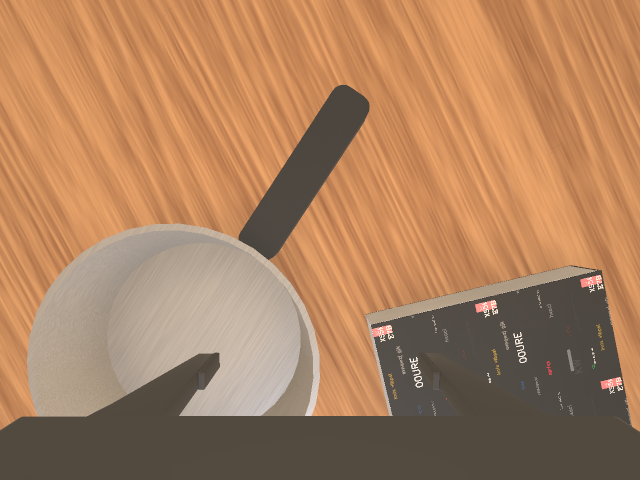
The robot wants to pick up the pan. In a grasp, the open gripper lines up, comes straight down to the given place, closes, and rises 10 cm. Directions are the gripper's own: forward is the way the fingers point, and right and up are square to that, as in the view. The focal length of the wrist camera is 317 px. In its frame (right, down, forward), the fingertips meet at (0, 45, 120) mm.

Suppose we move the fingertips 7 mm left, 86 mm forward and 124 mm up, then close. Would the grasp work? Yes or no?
No

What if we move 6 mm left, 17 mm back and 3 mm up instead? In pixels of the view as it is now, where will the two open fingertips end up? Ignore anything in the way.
(186, 371) and (416, 371)

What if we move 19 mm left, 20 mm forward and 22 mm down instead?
(192, 389) and (360, 389)
